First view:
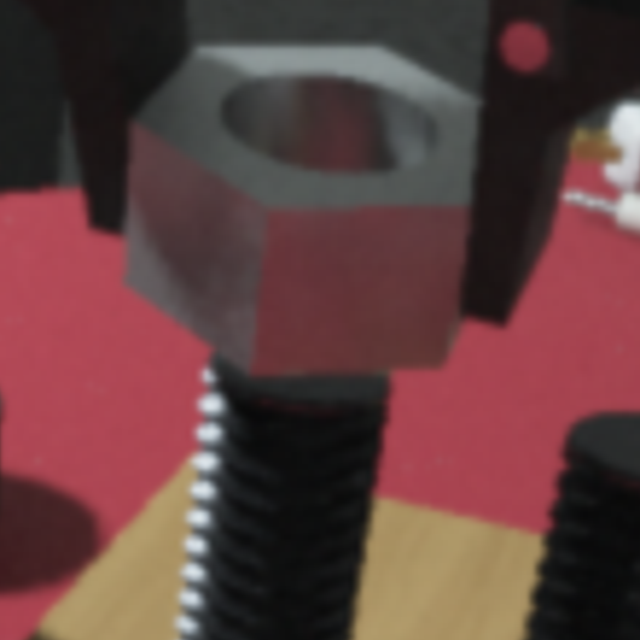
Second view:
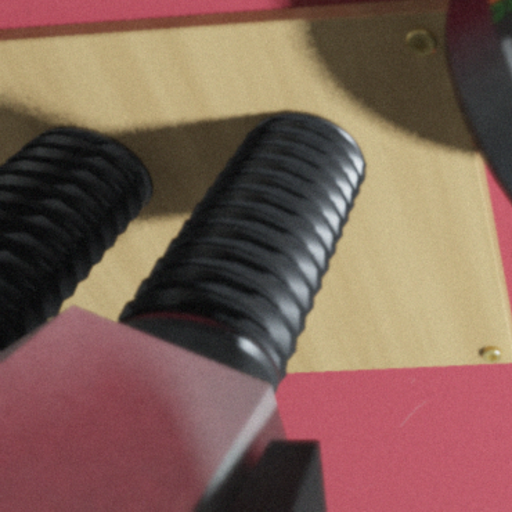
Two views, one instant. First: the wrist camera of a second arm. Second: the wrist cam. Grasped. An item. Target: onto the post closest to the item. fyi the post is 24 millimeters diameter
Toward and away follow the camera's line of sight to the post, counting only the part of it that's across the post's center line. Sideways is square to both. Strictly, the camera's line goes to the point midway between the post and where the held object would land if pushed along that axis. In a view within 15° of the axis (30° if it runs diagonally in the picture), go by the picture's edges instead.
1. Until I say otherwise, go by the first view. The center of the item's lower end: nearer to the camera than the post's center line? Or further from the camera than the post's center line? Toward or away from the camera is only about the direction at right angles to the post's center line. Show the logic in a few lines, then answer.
The first view: leading end at [308, 282], post at [301, 366]
The second view: leading end at [140, 454], post at [189, 375]
Let g be the gap along the axis, d the offset away from the first view's camera, and s the offset to the right in the first view
s ≈ -0.5 mm
In the first view it looks 9.8 mm out along the axis: 0.94 g + 0.34 d = 9.8
In the second view it looks -0.6 mm across the axis (right is positive): 0.77 d - 0.64 s = -0.6
Solving: g = 10.9 mm, d = -1.2 mm
So: Nearer
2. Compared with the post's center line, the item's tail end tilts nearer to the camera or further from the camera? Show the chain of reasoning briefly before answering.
If it were straight, the item would be seen about 73° from end-on
It's seen about 60° from end-on
Its tail end leans 73 - 60 = 13° nearer to the camera, so its leading end points further from the camera
So: Nearer
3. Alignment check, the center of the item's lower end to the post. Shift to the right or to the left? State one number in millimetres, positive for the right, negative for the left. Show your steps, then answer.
Leading end at [308, 282], post at [301, 366]
Gap along the axis ≈ 10.8 mm
Pushed straight on, it lands at [297, 369]
Its miss has a component of 3.8 px to the left
Scale that way ≈ 8.2 px/mm
Offset = 3.8 / 8.2 = 0.5 mm
So: 0.5
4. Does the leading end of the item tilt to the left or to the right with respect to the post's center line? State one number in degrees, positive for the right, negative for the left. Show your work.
Leading end at [308, 282]
20 mm back along its center line: [329, 124]
If it were straight, that would be at [331, 111]
The difference has a component of 0.3 px to the left
At about 8.91 px/mm, that's 0.3 / 8.91 = 0.0 mm
Its tail end leans asin(0.0 / 20) = 0° that way
So: 0
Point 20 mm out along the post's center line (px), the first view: [323, 204]
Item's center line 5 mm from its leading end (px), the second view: [108, 495]
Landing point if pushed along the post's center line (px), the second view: [186, 370]
